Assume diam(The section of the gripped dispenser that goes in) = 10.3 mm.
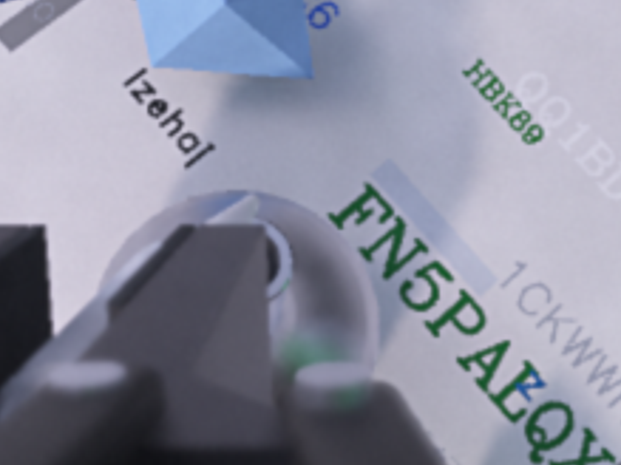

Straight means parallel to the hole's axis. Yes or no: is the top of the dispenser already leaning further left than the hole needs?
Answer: yes

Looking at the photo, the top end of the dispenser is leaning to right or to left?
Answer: left

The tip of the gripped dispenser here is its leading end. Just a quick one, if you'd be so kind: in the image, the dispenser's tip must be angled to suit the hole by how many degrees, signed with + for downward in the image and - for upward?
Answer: +25.5°

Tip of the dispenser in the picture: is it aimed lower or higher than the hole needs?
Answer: higher

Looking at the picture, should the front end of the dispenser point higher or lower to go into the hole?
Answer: lower

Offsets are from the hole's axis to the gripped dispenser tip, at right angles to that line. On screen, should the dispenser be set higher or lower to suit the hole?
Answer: lower

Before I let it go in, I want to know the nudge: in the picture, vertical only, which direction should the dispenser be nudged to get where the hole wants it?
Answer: Down

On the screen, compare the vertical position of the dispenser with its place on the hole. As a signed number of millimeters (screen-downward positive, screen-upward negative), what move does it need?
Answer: +3.7 mm
